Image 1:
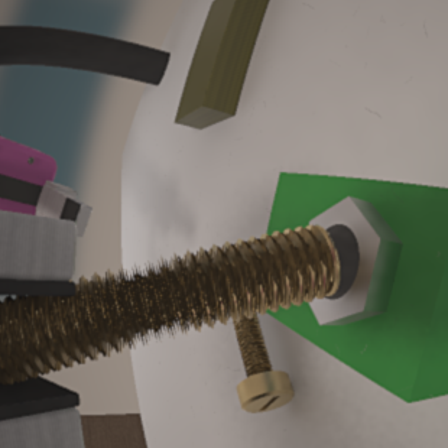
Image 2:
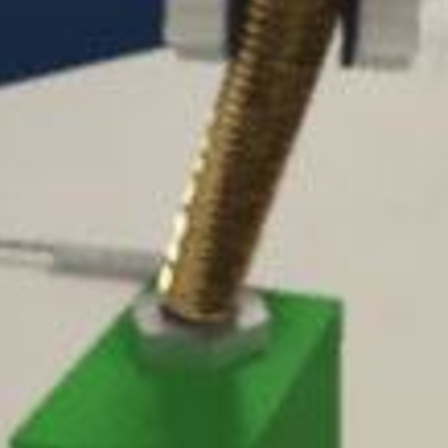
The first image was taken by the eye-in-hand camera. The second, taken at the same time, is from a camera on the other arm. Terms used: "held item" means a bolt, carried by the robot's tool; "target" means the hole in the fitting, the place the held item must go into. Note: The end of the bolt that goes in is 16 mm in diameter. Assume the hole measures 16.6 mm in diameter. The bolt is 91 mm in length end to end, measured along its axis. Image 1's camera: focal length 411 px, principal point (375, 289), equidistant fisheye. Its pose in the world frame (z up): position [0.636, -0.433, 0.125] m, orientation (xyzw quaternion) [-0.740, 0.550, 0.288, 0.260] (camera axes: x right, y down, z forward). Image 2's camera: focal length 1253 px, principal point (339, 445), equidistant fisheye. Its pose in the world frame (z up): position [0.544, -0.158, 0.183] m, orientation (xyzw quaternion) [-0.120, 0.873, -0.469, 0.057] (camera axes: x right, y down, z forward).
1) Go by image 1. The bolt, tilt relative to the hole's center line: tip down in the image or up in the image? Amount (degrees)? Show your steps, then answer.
Tip at (323, 260)
50 mm back along its center line: (85, 319)
If it were straight, that would be at (76, 228)
The difference has a component of 95.6 px down in the image
At about 5.93 px/mm, that's 95.6 / 5.93 = 16.1 mm
Its tail end leans asin(16.1 / 50) = 19° that way, so its tip points up in the image
Answer: 19° up
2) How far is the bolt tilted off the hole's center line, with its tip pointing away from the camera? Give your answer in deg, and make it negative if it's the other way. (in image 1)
-10
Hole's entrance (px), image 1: (333, 261)
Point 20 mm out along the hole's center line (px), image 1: (251, 250)
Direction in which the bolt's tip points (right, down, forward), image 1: [0.83, -0.23, 0.51]
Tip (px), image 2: (199, 295)
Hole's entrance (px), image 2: (199, 308)
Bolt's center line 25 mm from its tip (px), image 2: (231, 197)
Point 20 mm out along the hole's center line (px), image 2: (195, 215)
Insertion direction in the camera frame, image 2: [-0.01, 0.83, 0.55]
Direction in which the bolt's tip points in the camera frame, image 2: [-0.31, 0.65, 0.69]
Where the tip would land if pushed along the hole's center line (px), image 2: (199, 307)
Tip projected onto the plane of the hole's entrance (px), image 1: (333, 261)
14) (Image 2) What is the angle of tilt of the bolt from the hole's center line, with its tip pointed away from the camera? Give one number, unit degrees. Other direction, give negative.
15
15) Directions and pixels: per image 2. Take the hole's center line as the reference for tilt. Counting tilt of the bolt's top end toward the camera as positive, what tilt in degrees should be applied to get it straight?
-15°
